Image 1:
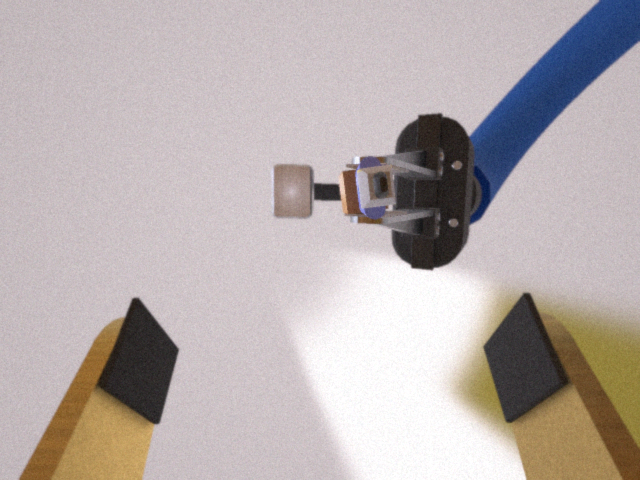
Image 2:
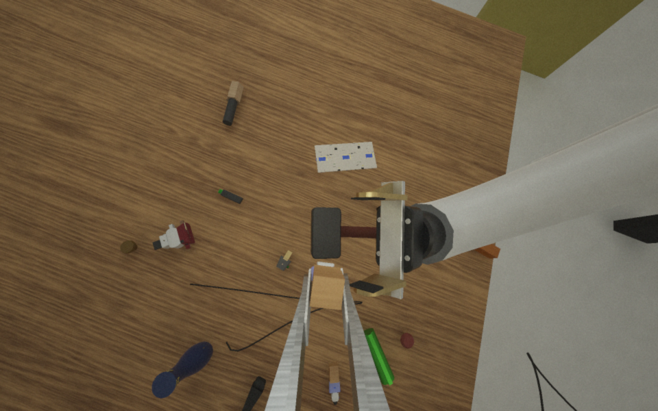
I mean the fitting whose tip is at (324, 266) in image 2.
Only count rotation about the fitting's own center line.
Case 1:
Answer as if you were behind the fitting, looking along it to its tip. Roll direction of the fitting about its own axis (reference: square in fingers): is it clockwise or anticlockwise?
Clockwise
